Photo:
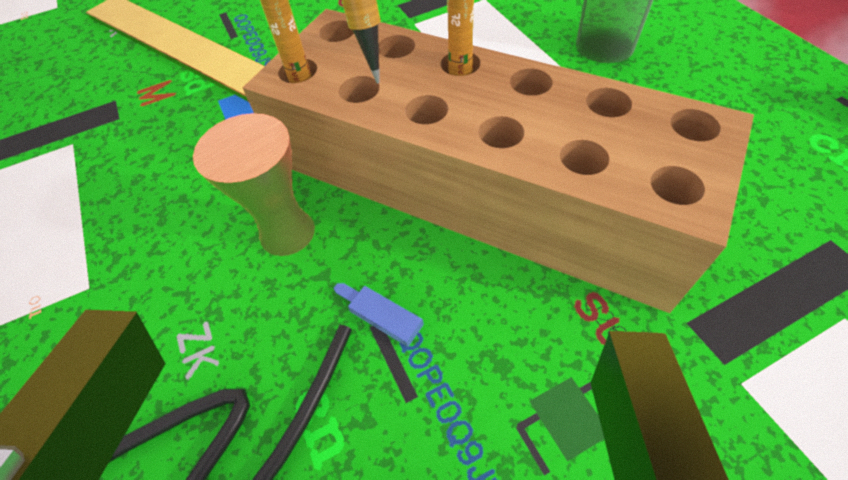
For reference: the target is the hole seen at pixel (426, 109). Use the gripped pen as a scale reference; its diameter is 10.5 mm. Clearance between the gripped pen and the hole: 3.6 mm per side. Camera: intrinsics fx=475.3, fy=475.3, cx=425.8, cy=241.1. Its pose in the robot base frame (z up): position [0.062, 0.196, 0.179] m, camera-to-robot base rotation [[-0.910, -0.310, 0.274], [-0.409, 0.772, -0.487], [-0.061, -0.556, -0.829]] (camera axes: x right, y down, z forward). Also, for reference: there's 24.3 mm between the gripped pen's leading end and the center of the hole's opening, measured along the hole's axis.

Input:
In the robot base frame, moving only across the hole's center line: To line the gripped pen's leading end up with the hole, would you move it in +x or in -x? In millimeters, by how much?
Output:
-x, 8.8 mm
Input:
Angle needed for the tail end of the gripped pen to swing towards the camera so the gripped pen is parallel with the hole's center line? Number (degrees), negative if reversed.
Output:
15
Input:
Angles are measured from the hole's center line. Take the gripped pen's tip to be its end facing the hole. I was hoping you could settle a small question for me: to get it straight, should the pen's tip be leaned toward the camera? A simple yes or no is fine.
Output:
No
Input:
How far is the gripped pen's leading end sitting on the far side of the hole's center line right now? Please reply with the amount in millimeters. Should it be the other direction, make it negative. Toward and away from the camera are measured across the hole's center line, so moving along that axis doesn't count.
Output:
-11.5
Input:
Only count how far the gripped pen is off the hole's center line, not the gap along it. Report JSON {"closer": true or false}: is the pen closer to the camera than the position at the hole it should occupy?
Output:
{"closer": true}
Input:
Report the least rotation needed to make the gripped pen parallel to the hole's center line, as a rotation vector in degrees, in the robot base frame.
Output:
[-11, -11, 0]
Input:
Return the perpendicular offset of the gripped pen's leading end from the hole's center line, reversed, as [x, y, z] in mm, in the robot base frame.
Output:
[-8.8, -18.5, 0.0]
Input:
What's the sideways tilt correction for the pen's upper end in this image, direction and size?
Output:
Right, 4°
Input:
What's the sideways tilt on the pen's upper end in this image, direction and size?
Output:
Left, 4°
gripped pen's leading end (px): [378, 82]
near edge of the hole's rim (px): [429, 124]
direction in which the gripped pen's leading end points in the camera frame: [0.15, 0.74, 0.66]
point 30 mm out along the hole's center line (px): [421, 43]
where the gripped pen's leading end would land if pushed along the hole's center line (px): [387, 134]
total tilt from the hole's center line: 15 degrees
